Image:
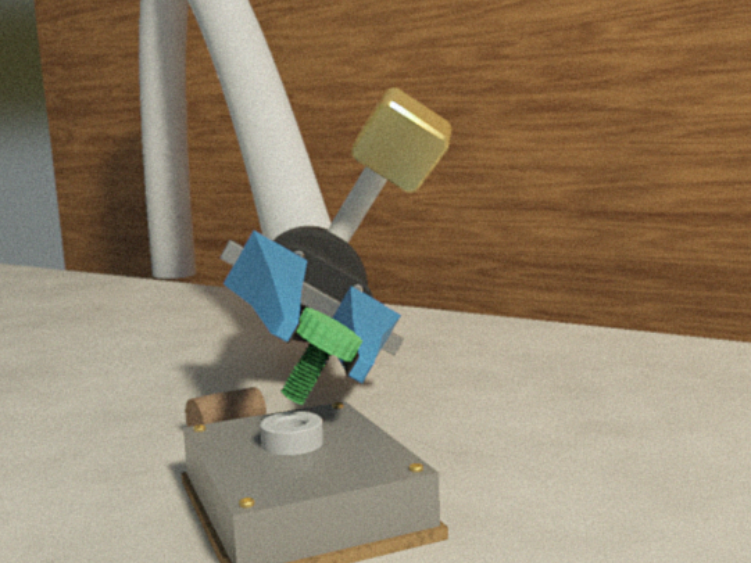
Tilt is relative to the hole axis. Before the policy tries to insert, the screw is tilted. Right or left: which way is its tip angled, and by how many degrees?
Left, 33 degrees
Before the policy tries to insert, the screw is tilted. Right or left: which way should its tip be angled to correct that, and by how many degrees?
Right, 33 degrees
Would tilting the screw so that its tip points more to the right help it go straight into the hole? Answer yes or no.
yes
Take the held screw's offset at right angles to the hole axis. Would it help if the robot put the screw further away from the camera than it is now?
No
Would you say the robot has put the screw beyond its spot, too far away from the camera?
Yes
